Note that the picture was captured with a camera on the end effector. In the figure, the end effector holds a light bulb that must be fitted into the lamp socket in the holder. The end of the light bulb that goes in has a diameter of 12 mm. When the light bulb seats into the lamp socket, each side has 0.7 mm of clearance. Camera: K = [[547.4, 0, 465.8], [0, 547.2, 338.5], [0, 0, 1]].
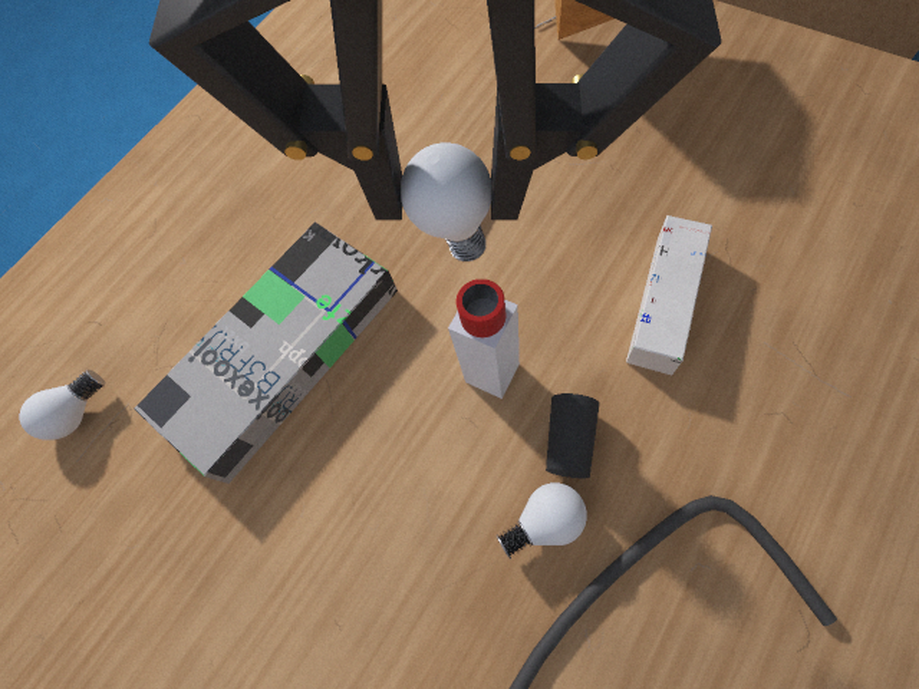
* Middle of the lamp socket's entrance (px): (480, 299)
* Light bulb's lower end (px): (469, 247)
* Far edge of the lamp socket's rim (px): (477, 284)
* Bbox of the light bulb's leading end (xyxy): [452, 233, 486, 262]
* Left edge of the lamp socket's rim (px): (462, 303)
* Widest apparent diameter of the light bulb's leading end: 35 px
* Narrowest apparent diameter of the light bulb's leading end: 28 px
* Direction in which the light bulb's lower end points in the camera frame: [0.24, 0.43, 0.87]
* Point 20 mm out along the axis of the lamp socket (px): (475, 273)
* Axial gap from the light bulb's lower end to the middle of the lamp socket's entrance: 28.9 mm
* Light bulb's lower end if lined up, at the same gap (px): (473, 259)
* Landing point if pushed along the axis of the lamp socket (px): (476, 289)

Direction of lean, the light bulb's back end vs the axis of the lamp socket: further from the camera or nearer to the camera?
Further

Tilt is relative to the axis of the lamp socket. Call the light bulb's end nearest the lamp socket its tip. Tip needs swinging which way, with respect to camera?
Away from the camera.

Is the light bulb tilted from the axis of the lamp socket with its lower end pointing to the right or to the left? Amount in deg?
Right, 8°

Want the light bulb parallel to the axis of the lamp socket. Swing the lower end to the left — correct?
Yes

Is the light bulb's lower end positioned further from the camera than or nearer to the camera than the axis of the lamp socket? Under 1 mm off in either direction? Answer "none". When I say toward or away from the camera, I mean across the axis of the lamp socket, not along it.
Further

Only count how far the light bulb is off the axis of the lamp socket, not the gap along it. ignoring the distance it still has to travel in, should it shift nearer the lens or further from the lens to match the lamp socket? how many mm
nearer the lens, 4.6 mm
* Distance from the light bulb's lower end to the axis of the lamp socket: 4.7 mm
